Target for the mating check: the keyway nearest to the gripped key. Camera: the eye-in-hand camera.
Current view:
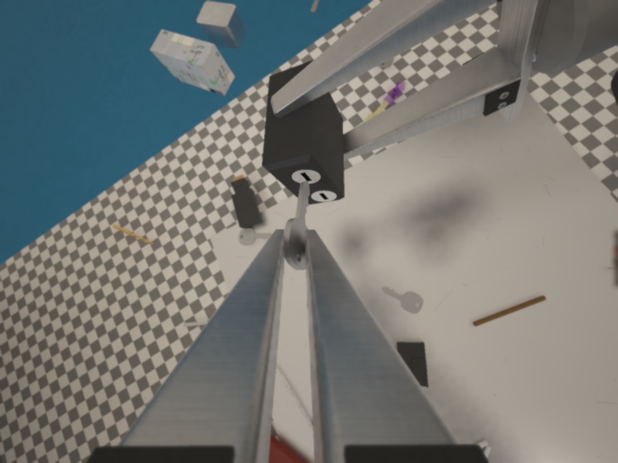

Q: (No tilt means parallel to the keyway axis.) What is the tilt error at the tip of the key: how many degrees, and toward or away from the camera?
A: 8° away from the camera

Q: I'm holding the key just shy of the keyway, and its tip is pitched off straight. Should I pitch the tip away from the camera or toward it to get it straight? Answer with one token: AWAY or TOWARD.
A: TOWARD

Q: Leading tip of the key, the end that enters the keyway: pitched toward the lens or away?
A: Away

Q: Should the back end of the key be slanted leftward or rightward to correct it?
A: It should be slanted rightward.

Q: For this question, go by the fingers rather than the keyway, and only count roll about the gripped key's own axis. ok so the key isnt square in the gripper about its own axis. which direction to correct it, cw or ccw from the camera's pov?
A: cw
